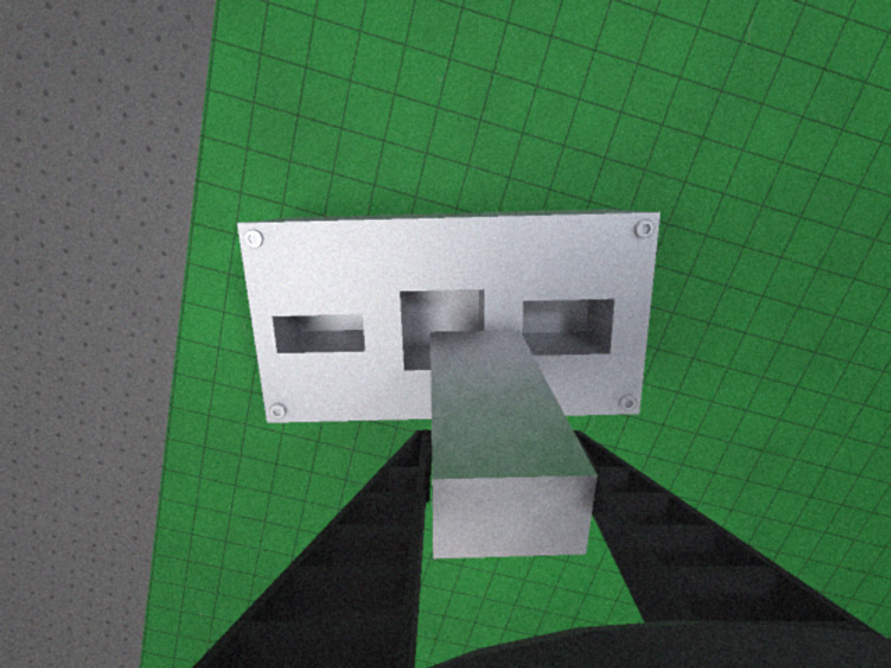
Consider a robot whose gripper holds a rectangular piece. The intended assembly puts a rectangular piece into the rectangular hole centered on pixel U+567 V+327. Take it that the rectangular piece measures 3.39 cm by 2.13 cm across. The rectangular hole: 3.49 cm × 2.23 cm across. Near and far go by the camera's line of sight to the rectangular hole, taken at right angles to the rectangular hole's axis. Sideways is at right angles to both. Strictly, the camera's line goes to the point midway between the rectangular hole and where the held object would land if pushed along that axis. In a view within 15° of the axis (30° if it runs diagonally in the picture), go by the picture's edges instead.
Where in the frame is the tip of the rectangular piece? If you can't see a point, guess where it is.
(474, 356)
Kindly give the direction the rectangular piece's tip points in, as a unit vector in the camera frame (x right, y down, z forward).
[-0.04, -0.36, 0.93]
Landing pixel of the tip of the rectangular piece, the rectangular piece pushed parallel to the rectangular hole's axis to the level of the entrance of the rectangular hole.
(473, 353)
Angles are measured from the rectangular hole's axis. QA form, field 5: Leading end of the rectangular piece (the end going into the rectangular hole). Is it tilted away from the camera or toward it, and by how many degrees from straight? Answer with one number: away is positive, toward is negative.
-5°
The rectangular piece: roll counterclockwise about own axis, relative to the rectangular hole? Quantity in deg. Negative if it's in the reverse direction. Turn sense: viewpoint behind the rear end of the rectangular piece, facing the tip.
-1
